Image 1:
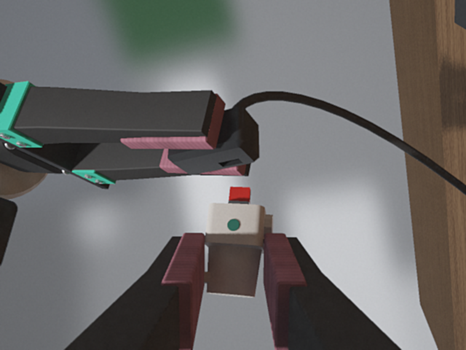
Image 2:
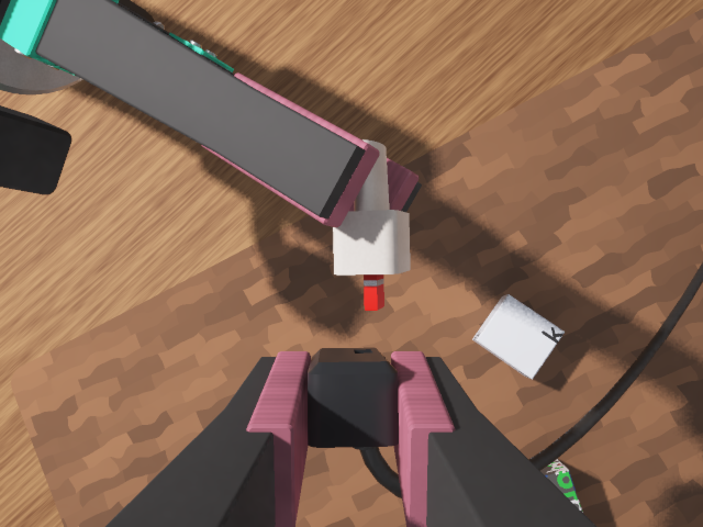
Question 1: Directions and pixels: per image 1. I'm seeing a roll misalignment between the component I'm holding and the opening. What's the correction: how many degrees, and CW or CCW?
18° CCW
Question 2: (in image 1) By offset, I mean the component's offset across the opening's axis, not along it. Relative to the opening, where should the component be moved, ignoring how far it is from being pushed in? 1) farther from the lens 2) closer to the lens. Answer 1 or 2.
2
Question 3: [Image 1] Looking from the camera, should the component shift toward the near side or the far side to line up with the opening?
Near side
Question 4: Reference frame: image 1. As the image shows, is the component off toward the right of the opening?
Yes
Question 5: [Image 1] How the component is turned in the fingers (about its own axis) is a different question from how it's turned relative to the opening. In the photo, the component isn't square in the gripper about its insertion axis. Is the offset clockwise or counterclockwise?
Counterclockwise
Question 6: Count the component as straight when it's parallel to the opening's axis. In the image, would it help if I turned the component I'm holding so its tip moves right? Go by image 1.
No
